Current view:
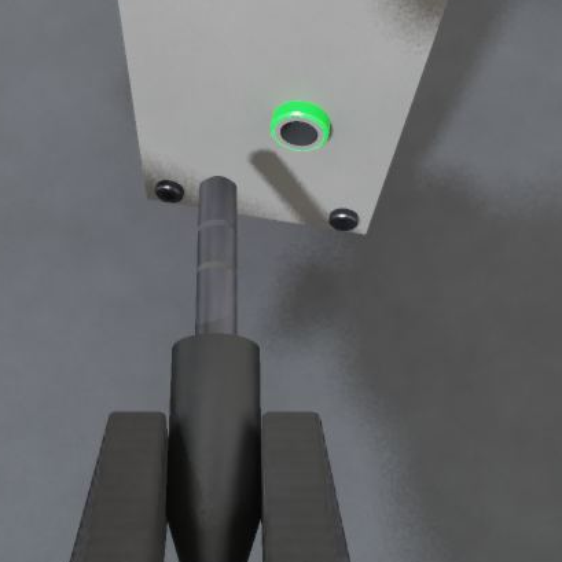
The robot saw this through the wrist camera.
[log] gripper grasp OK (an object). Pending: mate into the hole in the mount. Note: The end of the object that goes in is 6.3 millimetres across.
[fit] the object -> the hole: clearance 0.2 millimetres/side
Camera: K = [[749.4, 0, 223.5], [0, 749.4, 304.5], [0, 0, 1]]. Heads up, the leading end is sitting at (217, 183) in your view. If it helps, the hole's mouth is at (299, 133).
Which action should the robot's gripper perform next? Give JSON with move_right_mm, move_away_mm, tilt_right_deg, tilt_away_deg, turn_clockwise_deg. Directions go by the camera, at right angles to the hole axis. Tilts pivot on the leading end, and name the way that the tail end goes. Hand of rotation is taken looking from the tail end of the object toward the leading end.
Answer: {"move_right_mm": 11.9, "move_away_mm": 0.2, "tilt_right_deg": -10, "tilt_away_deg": 0, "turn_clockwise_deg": 0}

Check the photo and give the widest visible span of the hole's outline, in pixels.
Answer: 38

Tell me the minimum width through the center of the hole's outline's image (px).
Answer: 25

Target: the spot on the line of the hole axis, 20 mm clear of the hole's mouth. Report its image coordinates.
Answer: (282, 230)

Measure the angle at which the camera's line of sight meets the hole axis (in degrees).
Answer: 51

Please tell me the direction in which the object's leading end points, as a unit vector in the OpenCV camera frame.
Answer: [0.01, -0.90, 0.43]

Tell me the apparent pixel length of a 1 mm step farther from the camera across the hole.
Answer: 3.7

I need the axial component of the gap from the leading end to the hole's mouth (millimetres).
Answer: 14

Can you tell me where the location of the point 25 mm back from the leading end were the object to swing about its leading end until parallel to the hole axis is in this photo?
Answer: (187, 317)

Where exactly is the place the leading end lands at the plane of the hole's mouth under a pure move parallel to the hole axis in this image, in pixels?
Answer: (232, 119)
